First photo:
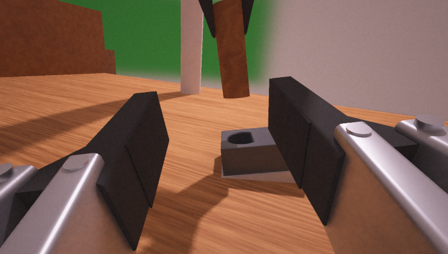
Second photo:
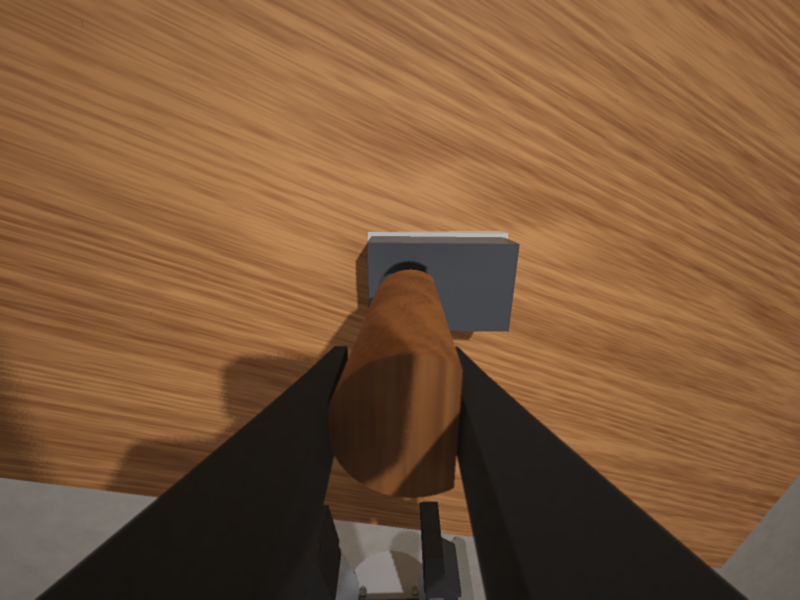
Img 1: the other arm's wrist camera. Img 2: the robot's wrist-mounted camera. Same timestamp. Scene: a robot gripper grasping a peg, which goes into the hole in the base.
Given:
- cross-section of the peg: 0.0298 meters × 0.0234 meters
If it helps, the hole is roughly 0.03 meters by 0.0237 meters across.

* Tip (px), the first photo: [239, 95]
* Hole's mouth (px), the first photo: [242, 137]
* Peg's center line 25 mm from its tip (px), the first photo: [236, 67]
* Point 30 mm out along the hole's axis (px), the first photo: [240, 107]
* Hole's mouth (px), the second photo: [408, 290]
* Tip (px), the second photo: [410, 306]
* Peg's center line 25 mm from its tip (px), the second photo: [410, 328]
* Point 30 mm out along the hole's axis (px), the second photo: [409, 310]
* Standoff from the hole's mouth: 39.7 mm
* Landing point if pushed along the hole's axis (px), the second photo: [408, 280]
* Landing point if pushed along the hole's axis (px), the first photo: [242, 135]
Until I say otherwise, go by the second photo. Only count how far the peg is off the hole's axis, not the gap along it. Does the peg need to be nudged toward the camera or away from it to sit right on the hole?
Away from it
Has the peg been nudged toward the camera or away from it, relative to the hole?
Toward it
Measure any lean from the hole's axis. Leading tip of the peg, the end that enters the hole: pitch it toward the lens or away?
Toward the lens
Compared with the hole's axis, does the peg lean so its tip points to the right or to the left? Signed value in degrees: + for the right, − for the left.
1
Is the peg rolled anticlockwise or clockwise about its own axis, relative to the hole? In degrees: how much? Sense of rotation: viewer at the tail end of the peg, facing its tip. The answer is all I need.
0°
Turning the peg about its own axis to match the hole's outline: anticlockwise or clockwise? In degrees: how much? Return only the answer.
0°
